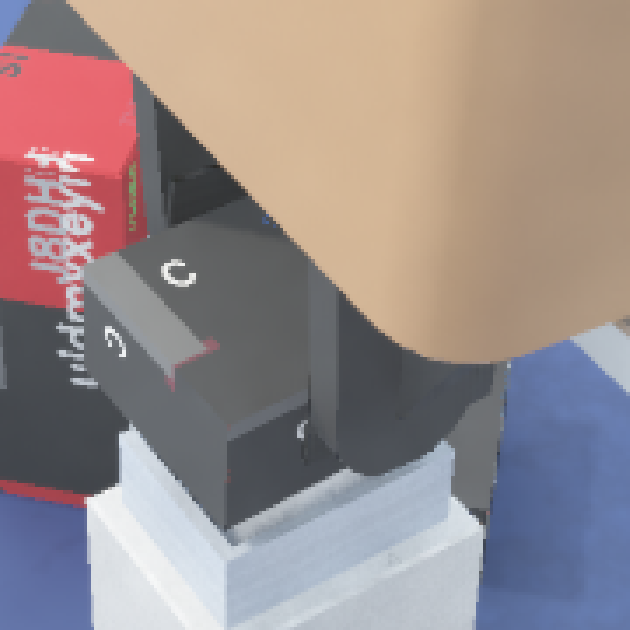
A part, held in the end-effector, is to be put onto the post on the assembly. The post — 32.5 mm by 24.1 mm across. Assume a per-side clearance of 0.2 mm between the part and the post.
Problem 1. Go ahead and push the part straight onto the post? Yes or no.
No. Tilt the part's upper end 2° farther from the camera, pivoting on its bottom. Twist it 2° clockwise, as seen from its upper end. Then guide it straight on.

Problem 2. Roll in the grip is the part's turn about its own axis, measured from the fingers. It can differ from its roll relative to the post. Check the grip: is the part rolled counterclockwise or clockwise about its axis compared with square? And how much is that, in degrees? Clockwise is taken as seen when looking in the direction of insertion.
counterclockwise, 4°

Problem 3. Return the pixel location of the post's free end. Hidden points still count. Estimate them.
[286, 442]

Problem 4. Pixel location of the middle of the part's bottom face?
[287, 383]

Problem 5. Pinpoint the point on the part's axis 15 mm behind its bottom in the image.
[293, 289]

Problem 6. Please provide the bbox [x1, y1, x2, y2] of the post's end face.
[119, 336, 454, 562]

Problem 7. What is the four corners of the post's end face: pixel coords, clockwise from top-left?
[119, 434], [340, 336], [454, 450], [225, 562]

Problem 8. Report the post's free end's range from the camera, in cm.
24.3 cm

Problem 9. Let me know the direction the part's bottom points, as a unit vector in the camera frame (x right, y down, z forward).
[-0.05, 0.79, 0.62]

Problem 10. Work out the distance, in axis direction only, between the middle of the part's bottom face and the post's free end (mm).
9.9 mm

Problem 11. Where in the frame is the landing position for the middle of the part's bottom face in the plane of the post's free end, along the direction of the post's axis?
[286, 443]

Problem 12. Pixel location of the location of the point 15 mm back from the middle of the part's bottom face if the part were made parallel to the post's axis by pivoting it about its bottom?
[290, 285]
